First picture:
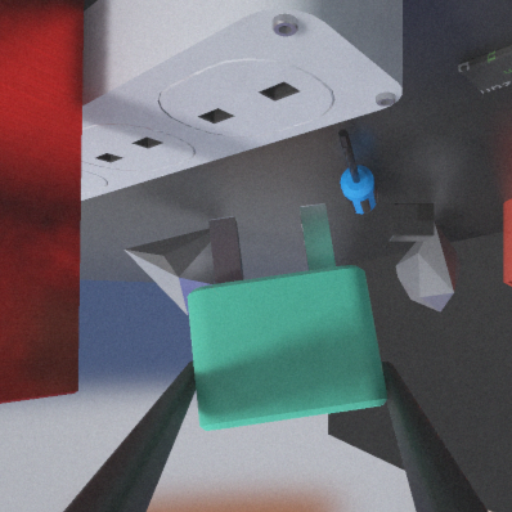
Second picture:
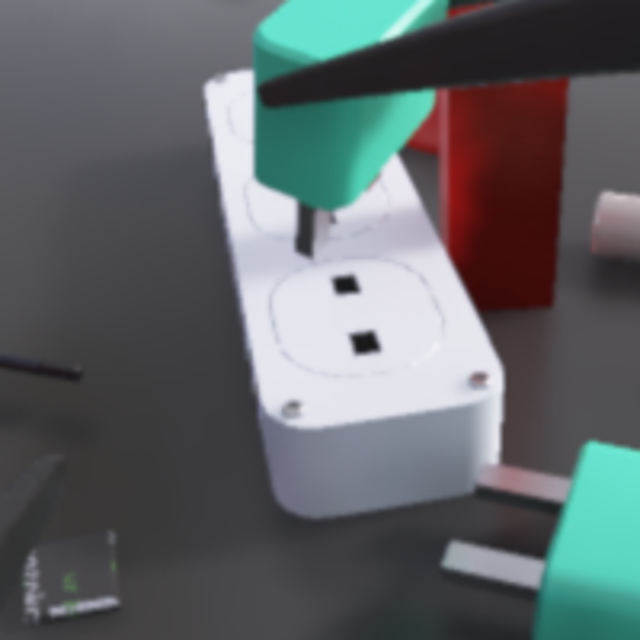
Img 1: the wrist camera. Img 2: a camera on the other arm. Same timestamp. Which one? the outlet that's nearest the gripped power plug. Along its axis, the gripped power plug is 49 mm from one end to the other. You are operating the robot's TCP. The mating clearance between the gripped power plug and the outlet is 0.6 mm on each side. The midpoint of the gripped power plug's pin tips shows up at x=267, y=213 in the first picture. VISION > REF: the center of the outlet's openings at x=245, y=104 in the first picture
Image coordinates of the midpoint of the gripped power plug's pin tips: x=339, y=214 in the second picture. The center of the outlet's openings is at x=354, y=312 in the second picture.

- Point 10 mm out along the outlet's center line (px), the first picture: x=245, y=145
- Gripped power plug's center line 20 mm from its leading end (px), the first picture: x=278, y=292
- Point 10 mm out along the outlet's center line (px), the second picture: x=352, y=272
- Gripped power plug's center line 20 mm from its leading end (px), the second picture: x=346, y=133
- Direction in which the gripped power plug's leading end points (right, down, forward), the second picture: [-0.09, 0.64, 0.76]
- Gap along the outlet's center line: 27.1 mm
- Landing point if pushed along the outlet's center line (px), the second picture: x=346, y=327
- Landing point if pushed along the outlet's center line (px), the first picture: x=268, y=103

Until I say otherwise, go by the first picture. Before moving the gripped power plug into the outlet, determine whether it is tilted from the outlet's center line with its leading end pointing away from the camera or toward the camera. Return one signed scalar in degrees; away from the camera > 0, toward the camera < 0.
+13

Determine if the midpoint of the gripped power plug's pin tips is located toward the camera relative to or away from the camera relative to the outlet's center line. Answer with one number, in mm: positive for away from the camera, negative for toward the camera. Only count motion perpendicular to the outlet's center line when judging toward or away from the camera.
-1.5

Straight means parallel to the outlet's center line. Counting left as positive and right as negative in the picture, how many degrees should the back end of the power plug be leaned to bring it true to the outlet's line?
7°

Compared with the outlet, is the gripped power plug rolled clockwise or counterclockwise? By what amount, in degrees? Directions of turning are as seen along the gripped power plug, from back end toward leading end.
38° clockwise

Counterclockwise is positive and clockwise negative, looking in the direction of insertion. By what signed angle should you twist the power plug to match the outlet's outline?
+38°

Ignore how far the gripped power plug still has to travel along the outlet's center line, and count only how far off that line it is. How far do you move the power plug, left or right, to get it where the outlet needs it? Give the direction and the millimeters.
5.5 mm left

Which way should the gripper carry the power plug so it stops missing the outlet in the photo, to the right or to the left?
It should carry it to the left.
